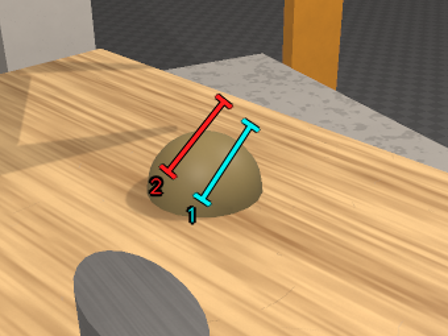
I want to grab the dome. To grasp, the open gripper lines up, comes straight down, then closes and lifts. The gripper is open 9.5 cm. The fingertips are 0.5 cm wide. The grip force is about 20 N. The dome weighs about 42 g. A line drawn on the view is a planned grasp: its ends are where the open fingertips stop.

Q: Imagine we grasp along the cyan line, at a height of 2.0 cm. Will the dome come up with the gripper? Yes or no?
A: No
